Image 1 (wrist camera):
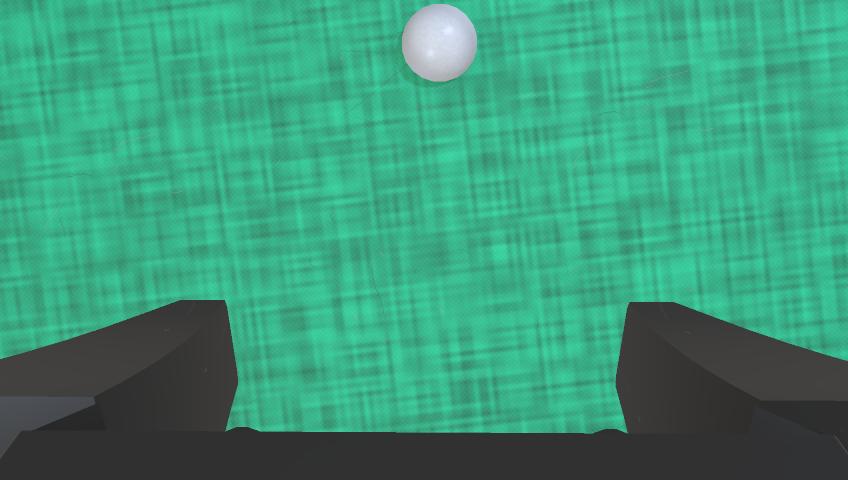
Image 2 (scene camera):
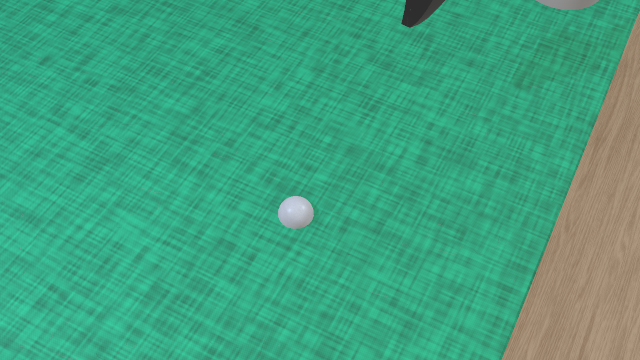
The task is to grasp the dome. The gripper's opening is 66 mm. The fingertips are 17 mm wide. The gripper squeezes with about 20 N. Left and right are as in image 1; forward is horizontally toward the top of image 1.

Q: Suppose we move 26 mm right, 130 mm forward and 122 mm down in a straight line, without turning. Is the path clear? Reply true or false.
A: true
